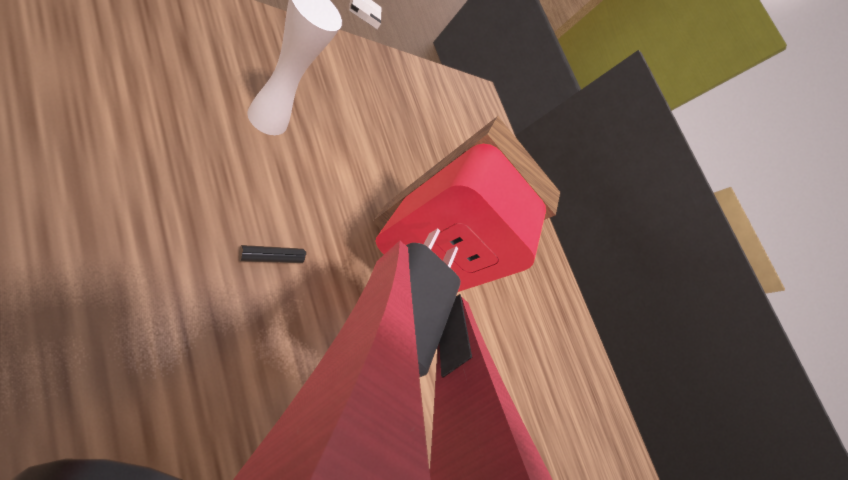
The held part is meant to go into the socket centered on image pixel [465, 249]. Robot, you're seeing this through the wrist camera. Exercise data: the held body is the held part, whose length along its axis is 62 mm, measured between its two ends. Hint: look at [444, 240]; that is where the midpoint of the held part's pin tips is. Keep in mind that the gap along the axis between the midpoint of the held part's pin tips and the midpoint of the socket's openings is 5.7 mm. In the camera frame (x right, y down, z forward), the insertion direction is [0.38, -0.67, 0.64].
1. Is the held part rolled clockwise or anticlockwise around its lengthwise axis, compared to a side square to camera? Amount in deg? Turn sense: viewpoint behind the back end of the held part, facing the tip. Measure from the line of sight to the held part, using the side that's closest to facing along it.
Clockwise, 27 degrees
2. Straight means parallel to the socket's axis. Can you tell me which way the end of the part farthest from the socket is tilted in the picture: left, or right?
Right
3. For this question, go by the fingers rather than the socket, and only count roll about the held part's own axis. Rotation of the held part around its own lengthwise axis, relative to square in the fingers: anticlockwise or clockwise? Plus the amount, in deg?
0 degrees
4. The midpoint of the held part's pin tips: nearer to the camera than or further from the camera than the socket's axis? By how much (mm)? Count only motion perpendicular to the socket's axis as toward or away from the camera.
Nearer, 6 mm
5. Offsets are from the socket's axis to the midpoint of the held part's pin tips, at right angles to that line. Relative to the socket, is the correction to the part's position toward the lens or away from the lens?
Away from the lens
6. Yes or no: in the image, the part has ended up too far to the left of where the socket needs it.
Yes
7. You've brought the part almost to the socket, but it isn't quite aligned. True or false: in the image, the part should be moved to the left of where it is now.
False
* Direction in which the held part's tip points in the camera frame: [0.35, -0.67, 0.65]
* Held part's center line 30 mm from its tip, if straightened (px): [419, 288]
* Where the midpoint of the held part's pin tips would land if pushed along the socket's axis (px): [447, 232]
